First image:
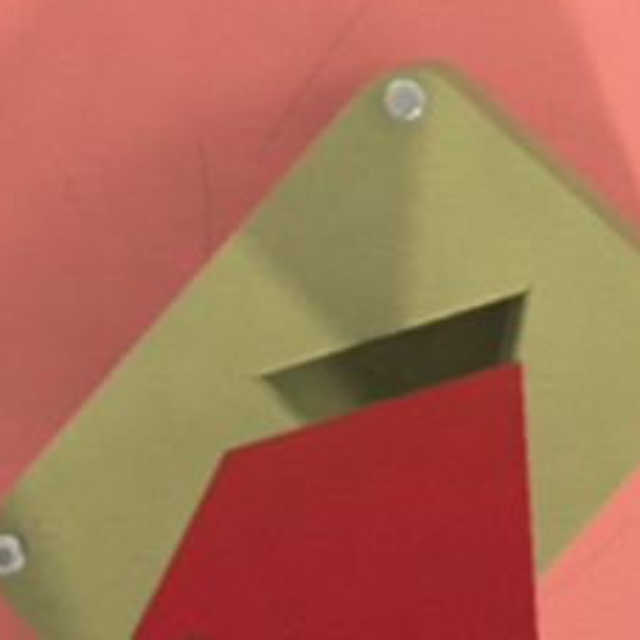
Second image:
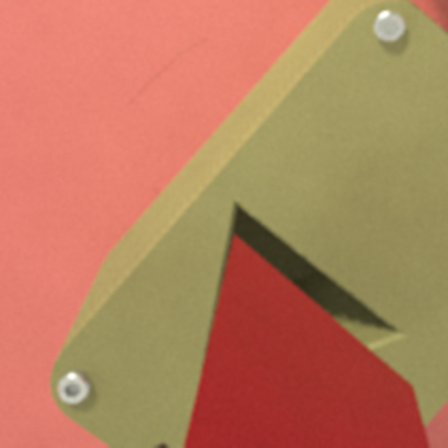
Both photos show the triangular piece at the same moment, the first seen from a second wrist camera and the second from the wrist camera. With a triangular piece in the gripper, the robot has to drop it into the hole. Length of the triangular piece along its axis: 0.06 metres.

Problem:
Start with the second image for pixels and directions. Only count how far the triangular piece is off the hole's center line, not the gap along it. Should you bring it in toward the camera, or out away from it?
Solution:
Out away from it
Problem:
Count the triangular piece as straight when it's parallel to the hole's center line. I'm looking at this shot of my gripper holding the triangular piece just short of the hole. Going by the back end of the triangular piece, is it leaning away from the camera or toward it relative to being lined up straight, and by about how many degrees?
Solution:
Toward the camera, 6.7°
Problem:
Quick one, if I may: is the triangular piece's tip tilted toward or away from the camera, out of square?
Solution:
Away
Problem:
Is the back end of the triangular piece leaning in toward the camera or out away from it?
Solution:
toward
